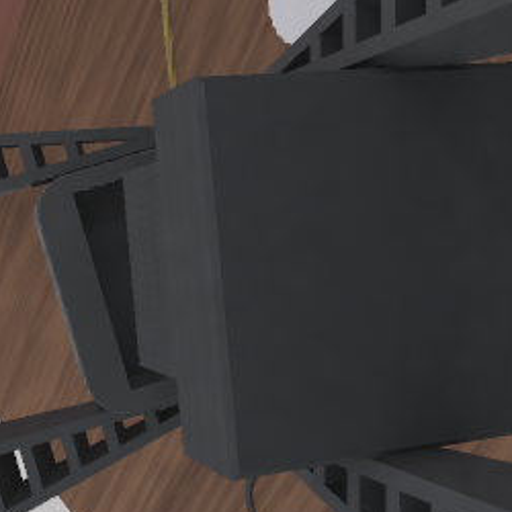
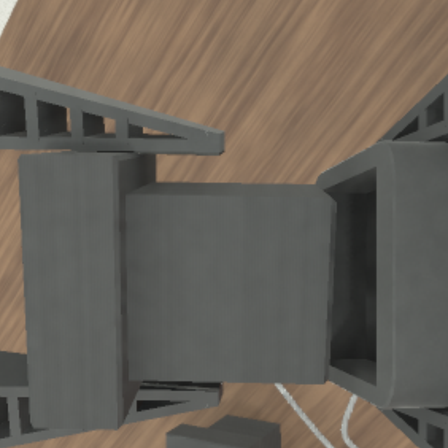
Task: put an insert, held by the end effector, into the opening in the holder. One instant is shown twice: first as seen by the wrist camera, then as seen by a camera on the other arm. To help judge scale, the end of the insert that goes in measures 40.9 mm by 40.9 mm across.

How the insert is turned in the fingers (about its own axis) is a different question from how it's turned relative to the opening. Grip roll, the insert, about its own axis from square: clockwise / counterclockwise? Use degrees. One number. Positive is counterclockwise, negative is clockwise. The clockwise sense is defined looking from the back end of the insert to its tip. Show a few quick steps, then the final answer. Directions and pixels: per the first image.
Across its tip, its midline runs from (210, 172) to (226, 348)
Square in the fingers, that would run from (217, 171) to (218, 348)
So it's rolled about 5° counterclockwise
=> 5
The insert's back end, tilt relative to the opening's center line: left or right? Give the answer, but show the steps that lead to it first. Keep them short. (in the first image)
Tip at (218, 260)
50 mm back along its center line: (343, 260)
If it were straight, that would be at (293, 270)
The difference has a component of 51.3 px right
At about 6.04 px/mm, that's 51.3 / 6.04 = 8.5 mm
Its back end leans asin(8.5 / 50) = 10° that way, so its tip points left
=> right
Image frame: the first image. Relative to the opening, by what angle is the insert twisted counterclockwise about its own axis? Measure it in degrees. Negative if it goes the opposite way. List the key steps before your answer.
Across its tip, its midline runs from (210, 172) to (226, 348)
Matched to the opening, that would run from (194, 175) to (242, 344)
So it's rolled about 11° clockwise
=> -11
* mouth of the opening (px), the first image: (199, 262)
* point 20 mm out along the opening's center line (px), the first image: (221, 266)
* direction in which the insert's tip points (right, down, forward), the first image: [-0.23, 0.01, 0.97]
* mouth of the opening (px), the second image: (343, 276)
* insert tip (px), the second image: (323, 274)
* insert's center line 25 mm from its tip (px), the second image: (220, 273)
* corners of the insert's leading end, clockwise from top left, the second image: (319, 189), (336, 203), (329, 377), (314, 329)
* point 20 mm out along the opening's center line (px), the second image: (260, 276)
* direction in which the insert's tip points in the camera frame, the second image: [1.00, 0.02, -0.03]
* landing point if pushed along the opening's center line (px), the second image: (338, 274)
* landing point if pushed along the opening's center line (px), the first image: (214, 259)
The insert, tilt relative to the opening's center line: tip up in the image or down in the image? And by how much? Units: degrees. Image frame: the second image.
1° down
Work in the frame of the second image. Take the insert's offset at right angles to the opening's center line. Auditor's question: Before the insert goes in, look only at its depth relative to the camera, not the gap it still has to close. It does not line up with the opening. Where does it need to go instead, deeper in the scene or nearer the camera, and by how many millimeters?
Nearer the camera, 3.3 mm
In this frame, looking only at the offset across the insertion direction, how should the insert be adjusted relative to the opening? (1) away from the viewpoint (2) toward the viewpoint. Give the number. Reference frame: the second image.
2
